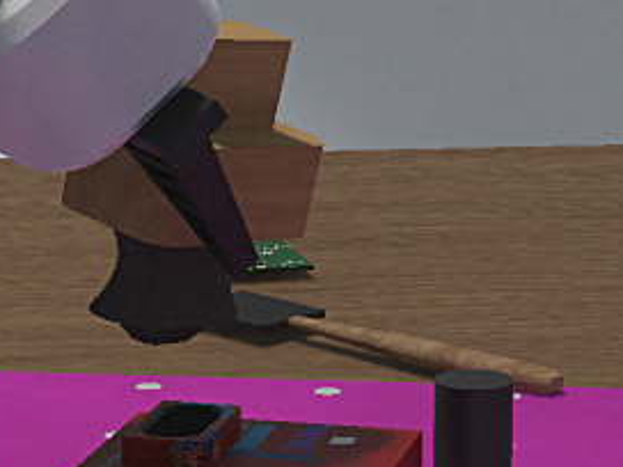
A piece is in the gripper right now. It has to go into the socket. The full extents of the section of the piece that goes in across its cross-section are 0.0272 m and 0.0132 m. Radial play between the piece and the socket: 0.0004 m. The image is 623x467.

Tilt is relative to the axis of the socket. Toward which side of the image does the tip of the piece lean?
Left
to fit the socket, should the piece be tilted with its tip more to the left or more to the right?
right
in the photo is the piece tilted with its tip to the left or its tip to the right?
left
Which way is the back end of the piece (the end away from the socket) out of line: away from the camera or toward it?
Toward it
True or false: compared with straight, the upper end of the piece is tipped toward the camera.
True
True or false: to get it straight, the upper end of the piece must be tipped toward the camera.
False
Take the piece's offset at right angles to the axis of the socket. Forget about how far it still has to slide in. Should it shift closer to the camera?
Yes
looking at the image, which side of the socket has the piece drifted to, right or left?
left
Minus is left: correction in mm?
5.3 mm
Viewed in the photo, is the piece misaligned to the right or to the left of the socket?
Left
